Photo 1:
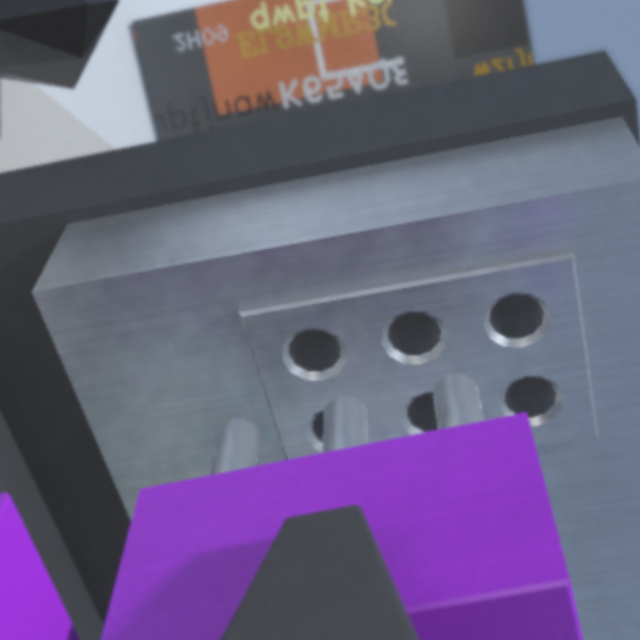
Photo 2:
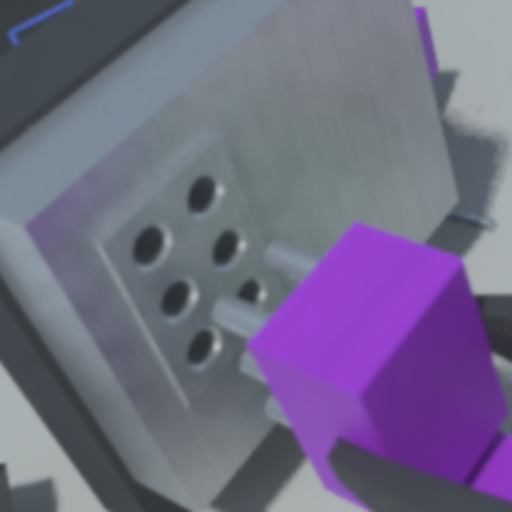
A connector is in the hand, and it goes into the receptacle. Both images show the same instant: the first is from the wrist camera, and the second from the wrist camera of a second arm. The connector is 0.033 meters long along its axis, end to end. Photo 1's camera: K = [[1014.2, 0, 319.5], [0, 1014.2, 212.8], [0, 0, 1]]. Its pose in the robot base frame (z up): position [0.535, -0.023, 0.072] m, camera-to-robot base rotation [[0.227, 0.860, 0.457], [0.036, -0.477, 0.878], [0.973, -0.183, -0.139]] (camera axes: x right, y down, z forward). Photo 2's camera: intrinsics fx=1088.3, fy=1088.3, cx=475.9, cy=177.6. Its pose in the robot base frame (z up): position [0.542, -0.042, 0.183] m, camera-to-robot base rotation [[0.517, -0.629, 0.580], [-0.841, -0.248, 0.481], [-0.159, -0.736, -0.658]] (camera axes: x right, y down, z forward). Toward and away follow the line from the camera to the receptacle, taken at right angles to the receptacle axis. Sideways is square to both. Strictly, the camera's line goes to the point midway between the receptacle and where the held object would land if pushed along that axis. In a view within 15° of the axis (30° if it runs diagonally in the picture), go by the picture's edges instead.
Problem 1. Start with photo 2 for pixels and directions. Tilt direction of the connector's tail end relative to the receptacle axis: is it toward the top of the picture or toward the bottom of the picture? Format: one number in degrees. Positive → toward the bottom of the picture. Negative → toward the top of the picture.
1
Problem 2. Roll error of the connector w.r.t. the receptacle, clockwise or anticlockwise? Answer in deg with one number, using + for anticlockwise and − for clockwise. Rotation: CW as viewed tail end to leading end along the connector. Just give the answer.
2
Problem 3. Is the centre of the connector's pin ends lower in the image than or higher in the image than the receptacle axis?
Lower
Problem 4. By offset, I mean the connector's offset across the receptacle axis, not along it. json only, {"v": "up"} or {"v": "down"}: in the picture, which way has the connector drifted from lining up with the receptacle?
{"v": "down"}
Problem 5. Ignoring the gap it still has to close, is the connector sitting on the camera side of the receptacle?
No
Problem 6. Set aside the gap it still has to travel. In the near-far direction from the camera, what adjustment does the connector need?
Move it nearer the camera.
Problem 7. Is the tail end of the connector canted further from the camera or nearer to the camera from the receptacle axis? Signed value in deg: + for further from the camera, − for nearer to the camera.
-2
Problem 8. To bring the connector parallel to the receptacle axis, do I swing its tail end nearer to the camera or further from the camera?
Further
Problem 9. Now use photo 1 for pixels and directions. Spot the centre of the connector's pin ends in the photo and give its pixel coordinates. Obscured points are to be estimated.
(359, 456)
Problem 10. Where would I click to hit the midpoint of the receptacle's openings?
(423, 378)
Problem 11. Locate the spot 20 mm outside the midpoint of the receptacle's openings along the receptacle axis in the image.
(434, 499)
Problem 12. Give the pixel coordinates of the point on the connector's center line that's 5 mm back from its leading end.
(359, 488)
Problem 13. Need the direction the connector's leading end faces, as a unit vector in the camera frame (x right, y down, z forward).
[0.02, -0.45, 0.89]
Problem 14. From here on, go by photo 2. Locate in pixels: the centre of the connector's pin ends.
(275, 331)
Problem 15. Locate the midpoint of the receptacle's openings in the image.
(204, 274)
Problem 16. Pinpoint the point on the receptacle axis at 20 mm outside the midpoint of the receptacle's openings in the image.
(300, 312)
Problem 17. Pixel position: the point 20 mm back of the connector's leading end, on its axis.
(372, 373)
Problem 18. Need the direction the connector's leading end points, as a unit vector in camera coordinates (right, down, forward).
[-0.82, -0.25, 0.51]
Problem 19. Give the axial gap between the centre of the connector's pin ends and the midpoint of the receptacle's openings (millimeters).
12
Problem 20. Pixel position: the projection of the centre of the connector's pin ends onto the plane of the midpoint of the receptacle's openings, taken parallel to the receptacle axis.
(218, 307)
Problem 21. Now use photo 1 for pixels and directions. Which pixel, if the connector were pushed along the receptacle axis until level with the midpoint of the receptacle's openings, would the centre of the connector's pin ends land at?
(359, 386)
